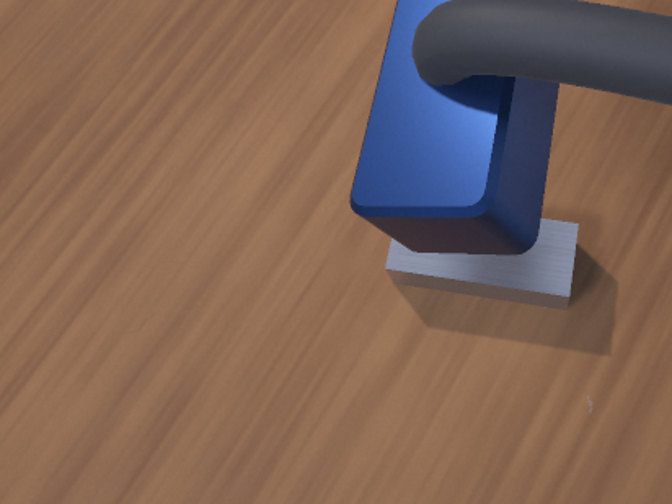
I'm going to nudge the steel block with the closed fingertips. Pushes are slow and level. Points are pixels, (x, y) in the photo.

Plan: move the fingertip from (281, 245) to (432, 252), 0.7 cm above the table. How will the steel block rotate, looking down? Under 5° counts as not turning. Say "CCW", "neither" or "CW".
neither
